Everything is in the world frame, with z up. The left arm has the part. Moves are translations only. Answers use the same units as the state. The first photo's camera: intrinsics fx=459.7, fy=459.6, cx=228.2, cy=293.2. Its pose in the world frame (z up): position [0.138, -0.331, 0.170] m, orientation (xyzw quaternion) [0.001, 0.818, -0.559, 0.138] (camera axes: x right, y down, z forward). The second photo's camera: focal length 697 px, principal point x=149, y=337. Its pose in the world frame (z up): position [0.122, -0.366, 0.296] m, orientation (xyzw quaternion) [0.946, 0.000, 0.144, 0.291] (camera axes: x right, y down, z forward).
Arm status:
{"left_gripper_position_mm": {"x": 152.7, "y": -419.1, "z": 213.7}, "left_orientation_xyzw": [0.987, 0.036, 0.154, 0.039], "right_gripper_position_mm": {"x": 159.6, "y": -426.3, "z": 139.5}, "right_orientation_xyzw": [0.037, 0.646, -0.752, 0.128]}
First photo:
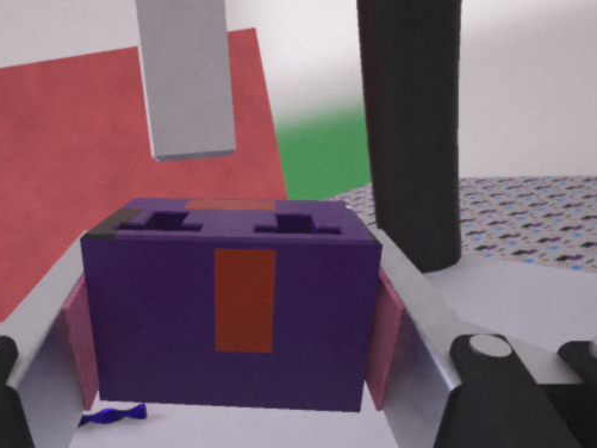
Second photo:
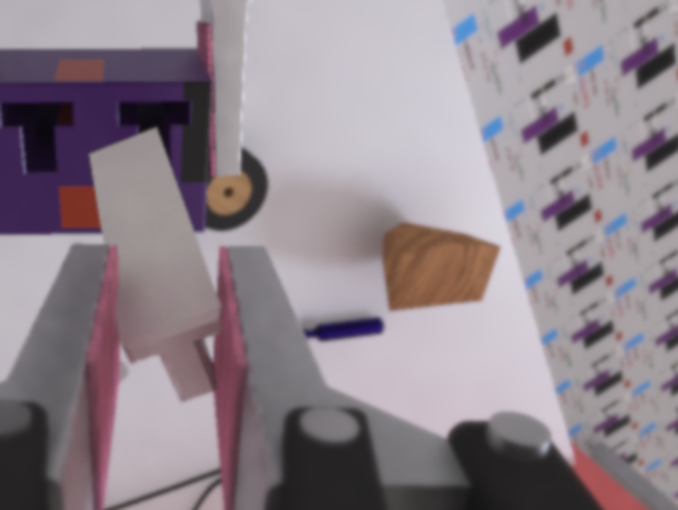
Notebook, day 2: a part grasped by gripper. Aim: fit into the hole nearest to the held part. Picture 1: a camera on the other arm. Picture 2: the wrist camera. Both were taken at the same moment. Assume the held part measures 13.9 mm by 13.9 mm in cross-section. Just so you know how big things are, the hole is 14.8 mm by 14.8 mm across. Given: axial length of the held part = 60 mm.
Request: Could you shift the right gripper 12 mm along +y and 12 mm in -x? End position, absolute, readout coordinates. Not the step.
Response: {"x": 147.6, "y": -414.3, "z": 139.5}

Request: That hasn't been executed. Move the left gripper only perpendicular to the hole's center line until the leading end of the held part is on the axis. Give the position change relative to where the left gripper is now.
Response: {"x": 4.1, "y": 3.3, "z": 1.0}
